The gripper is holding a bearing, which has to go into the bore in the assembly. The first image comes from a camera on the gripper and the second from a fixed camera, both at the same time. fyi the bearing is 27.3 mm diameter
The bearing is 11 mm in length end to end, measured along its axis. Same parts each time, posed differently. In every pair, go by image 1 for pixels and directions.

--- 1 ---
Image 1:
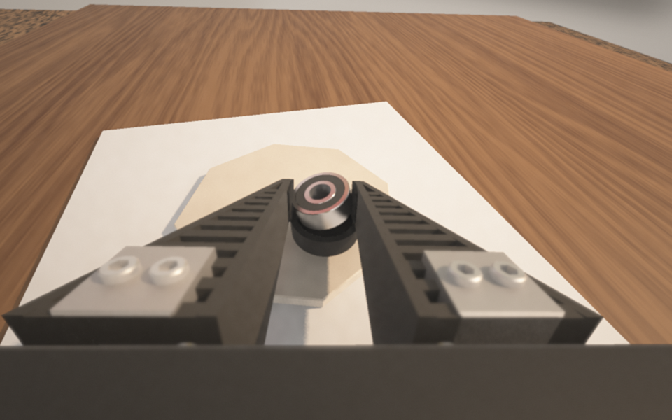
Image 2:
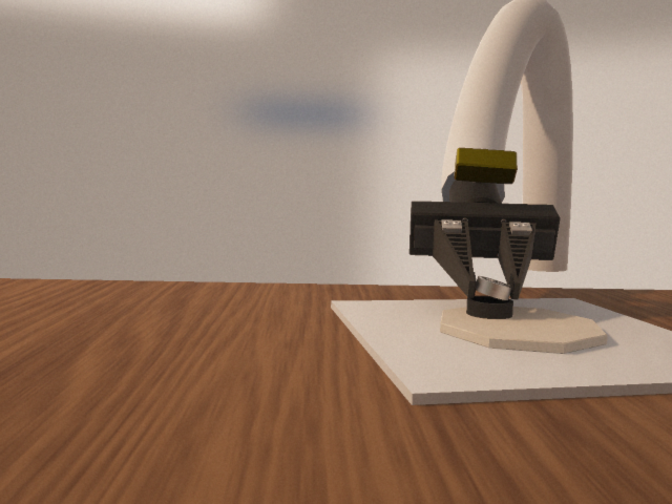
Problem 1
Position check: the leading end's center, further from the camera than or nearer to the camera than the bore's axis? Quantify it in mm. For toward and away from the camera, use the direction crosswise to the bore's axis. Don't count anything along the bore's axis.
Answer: 0.0 mm
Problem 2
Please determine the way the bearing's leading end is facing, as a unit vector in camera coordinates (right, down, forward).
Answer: [0.21, 0.66, 0.72]
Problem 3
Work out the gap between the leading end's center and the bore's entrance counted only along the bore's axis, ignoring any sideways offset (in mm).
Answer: 4.6 mm

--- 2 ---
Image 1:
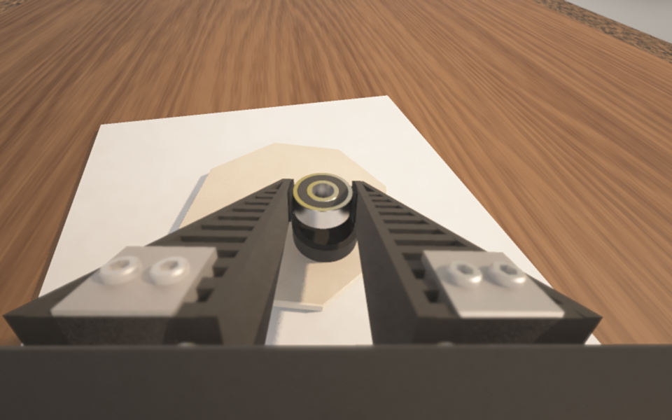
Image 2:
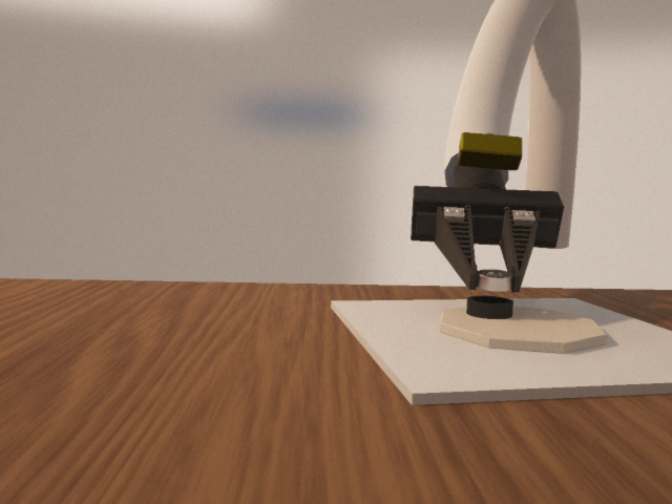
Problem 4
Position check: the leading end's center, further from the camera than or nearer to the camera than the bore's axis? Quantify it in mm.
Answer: 0.0 mm
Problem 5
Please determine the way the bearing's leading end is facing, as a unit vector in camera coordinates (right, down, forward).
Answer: [-0.06, 0.72, 0.70]
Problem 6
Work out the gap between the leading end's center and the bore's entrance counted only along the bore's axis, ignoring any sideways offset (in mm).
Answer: 10.7 mm

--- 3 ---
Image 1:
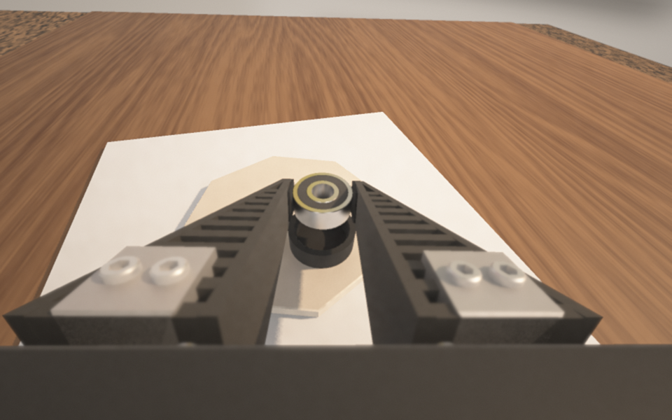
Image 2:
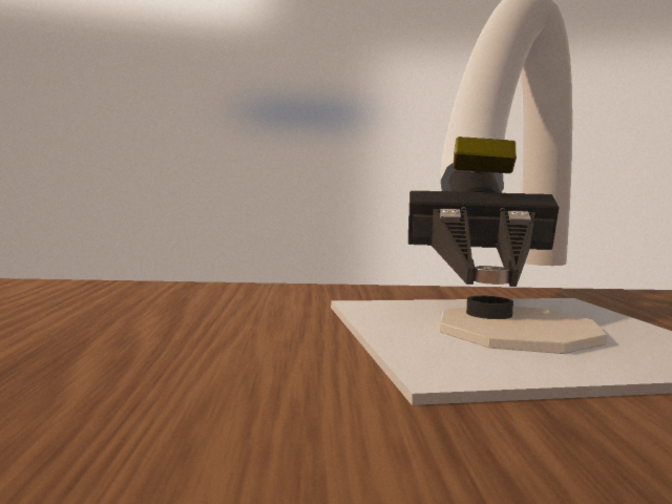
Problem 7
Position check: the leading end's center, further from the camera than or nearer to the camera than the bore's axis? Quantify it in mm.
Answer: Further, 0.3 mm
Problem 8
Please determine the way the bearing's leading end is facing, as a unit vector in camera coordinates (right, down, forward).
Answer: [-0.05, 0.69, 0.72]
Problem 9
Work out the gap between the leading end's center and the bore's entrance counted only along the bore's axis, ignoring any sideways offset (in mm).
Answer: 14.6 mm

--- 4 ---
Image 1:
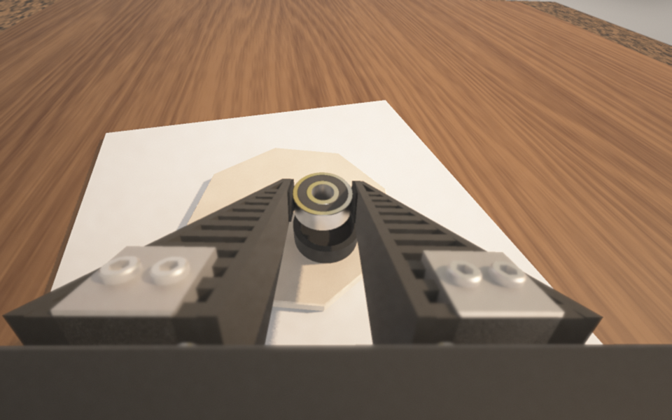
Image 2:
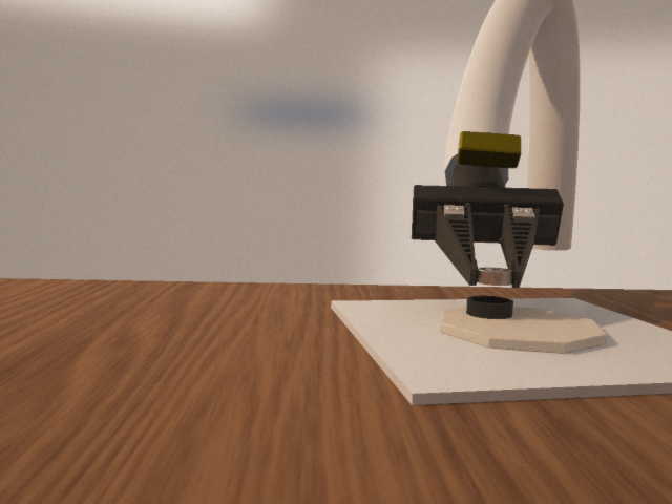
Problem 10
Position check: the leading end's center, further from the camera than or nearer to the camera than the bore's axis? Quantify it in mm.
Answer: Nearer, 1.1 mm
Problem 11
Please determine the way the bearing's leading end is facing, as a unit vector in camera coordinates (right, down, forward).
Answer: [-0.06, 0.65, 0.76]
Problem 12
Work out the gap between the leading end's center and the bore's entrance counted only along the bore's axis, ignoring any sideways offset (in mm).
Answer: 13.4 mm
